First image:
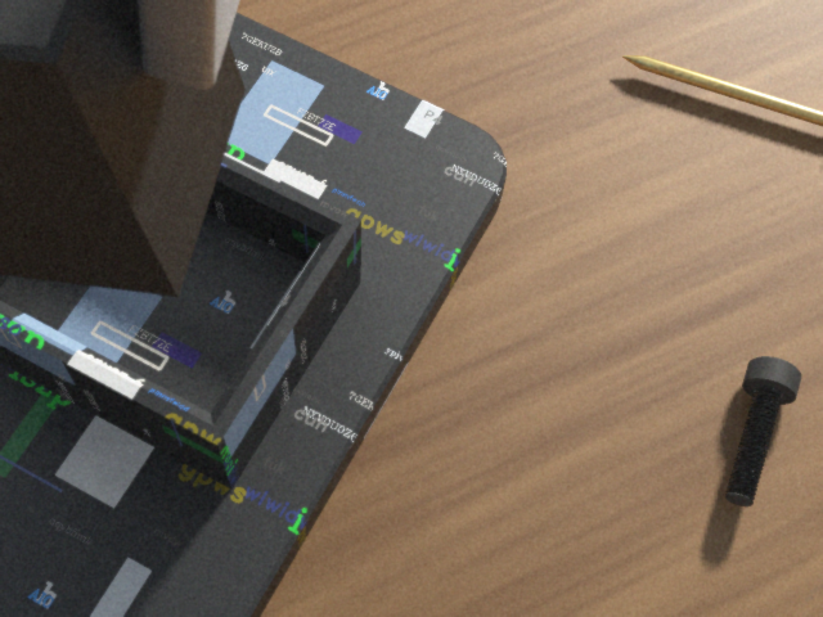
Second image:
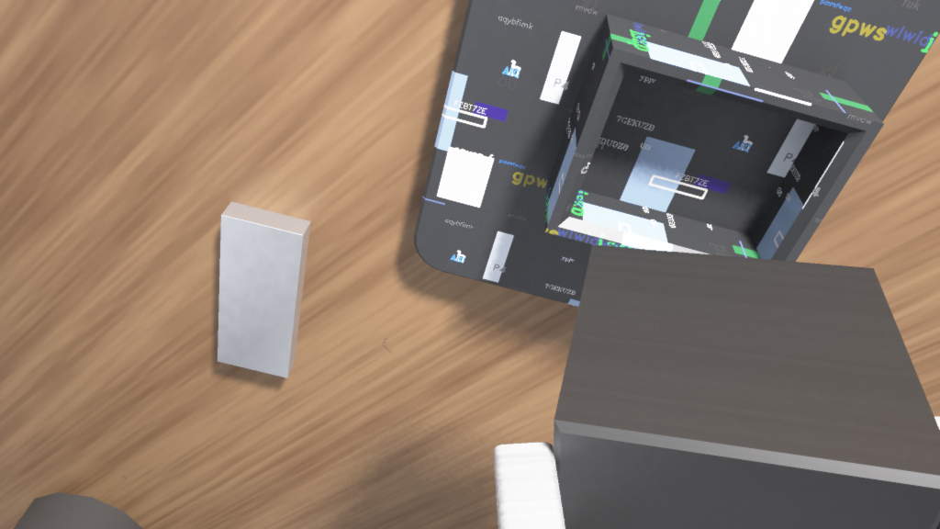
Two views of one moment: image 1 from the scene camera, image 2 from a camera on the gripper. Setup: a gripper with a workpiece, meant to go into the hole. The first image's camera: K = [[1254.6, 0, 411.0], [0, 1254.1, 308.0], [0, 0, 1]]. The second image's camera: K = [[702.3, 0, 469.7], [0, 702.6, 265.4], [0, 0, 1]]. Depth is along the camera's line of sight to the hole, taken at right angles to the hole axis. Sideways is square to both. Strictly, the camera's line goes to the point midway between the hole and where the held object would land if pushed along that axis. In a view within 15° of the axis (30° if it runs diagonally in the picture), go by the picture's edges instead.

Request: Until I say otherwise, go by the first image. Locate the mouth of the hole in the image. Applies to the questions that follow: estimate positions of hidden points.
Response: (141, 249)
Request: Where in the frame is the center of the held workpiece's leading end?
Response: (54, 174)
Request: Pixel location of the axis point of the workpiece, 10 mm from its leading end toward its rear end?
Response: (26, 126)
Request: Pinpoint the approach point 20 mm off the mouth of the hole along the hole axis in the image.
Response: (119, 185)
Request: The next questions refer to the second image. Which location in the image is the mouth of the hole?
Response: (702, 182)
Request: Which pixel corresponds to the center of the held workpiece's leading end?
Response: (713, 329)
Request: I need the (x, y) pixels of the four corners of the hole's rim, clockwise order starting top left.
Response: (626, 74), (851, 137), (767, 273), (569, 221)
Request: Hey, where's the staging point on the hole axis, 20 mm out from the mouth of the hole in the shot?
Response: (720, 233)
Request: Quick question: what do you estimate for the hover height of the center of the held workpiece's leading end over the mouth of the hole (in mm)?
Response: 37
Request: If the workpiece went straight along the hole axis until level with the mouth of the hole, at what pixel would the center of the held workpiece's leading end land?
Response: (683, 219)
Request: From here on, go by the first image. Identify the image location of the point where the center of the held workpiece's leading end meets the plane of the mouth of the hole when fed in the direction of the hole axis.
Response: (106, 297)
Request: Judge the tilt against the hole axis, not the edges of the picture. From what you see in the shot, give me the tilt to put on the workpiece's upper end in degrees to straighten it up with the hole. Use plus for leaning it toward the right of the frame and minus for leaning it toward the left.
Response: 5°
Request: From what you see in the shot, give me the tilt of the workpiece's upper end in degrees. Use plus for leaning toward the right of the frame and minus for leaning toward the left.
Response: -5°
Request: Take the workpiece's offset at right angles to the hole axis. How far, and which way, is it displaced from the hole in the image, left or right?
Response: 8 mm left
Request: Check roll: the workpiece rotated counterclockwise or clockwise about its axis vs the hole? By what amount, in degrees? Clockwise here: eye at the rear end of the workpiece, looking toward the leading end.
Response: 17° counterclockwise
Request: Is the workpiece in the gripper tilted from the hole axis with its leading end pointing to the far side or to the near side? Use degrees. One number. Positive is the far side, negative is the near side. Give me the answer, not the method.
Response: -7
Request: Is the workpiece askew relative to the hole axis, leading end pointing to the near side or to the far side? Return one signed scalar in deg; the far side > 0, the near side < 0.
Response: -7
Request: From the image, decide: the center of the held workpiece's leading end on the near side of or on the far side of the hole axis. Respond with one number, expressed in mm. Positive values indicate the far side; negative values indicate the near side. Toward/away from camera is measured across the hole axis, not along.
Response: -6
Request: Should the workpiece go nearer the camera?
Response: No
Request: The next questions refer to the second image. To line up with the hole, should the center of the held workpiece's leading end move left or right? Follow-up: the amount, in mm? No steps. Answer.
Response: 6 mm right
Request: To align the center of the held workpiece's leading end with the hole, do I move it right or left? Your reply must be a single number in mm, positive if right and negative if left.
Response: +6
